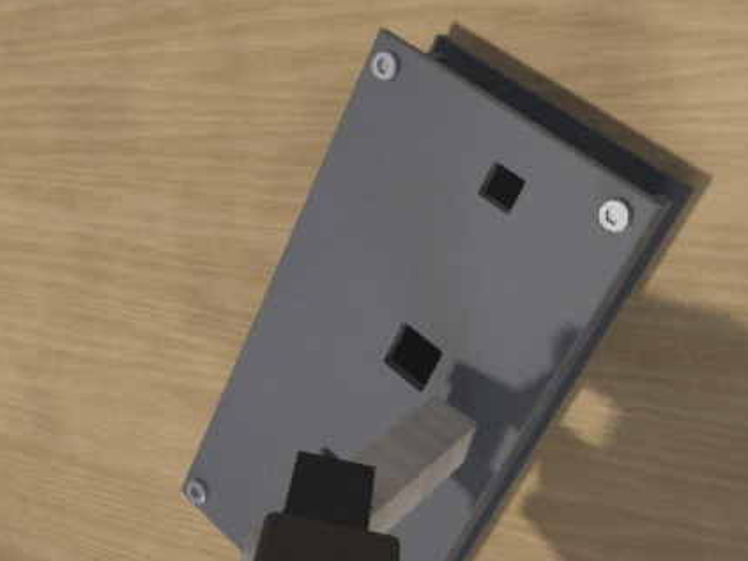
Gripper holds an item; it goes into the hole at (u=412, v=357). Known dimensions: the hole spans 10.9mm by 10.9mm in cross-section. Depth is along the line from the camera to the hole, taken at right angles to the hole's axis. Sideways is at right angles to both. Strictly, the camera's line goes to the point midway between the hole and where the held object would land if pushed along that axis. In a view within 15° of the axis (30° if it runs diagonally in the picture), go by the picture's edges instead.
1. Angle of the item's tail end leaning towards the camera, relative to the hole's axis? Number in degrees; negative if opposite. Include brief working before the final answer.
If it were straight, the item would be seen about 36° from end-on
It's seen about 44° from end-on
Its tail end leans 44 - 36 = 8° further from the camera, so its tip points nearer to the camera
Final answer: -8

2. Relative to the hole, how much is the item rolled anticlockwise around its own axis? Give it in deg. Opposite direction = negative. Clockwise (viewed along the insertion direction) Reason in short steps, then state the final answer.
Across its tip, its midline runs from [432, 414] to [469, 440]
Matched to the hole, that would run from [432, 412] to [468, 442]
So it's rolled about 6° anticlockwise
Final answer: 6

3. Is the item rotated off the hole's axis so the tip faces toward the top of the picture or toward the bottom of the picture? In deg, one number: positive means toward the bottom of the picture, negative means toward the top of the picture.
-4

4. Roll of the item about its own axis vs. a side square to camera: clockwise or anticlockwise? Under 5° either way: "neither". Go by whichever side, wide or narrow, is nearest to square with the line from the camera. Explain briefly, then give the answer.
Across its tip, its midline runs from [432, 414] to [469, 440]
Square to the camera, that would run from [436, 408] to [465, 446]
So it's rolled about 24° anticlockwise
Final answer: Anticlockwise

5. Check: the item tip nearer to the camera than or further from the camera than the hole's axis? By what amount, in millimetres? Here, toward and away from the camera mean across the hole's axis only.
3.2 mm nearer

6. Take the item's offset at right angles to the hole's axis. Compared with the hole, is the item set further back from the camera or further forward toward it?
Further forward

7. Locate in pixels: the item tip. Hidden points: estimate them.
[450, 427]

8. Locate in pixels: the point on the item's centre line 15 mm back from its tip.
[406, 464]

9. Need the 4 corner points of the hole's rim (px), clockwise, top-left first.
[403, 320], [443, 352], [421, 393], [382, 361]

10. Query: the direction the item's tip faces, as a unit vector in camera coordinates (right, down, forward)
[0.54, -0.24, 0.80]

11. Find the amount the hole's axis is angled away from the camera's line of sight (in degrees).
36

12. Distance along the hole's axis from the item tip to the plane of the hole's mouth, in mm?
4.9 mm

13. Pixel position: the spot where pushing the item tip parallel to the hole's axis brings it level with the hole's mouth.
[462, 419]
